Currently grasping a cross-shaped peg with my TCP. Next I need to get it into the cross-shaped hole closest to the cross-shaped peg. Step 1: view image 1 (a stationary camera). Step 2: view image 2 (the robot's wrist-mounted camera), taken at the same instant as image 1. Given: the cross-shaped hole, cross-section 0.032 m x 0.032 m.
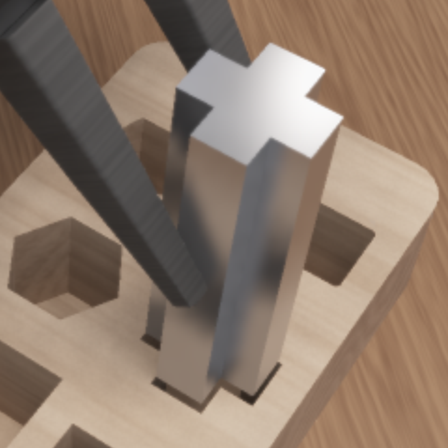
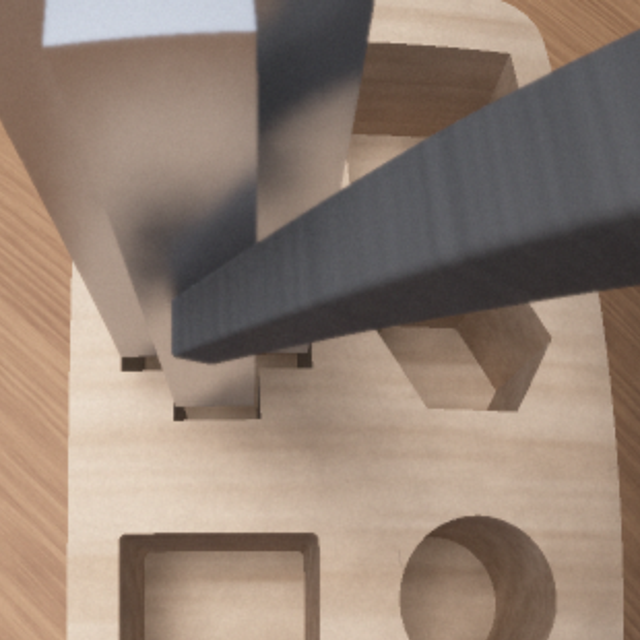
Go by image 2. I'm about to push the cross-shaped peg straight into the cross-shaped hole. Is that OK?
Yes. It's lined up and straight, so guide it straight in.
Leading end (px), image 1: [212, 345]
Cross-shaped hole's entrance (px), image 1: [210, 351]
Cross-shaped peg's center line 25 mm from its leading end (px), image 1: [223, 286]
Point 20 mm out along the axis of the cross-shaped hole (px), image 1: [219, 306]
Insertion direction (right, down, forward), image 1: [-0.04, 0.62, 0.79]
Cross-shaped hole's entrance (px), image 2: [215, 329]
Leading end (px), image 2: [212, 318]
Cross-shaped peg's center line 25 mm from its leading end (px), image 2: [204, 253]
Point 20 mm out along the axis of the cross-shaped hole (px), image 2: [209, 281]
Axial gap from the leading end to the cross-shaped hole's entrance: 3.6 mm
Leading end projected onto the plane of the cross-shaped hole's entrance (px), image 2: [213, 326]
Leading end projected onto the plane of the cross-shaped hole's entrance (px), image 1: [210, 353]
